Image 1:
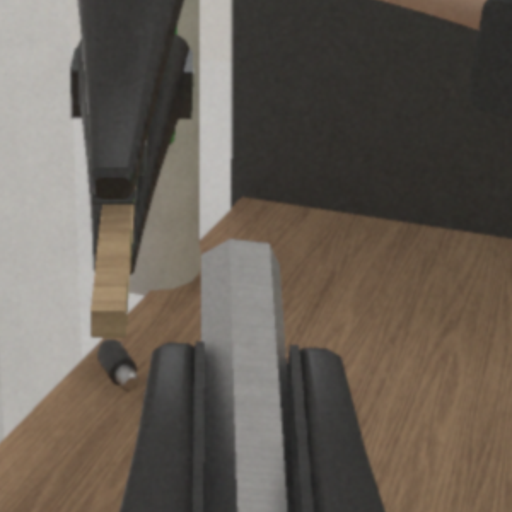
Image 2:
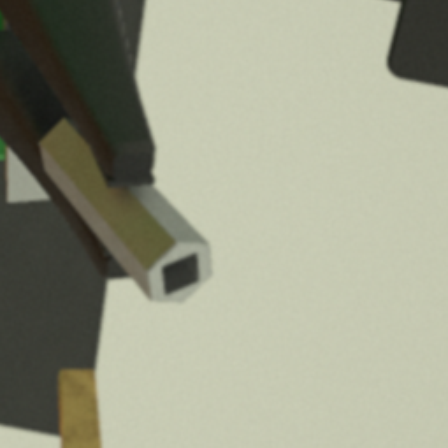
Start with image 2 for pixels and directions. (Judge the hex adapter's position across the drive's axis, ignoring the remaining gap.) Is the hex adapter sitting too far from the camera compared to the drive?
No
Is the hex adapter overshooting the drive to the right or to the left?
right
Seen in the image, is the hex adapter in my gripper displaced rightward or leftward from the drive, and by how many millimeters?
Rightward, 20.0 mm
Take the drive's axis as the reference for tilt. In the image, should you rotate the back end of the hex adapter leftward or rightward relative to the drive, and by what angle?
Rightward, 21.6°
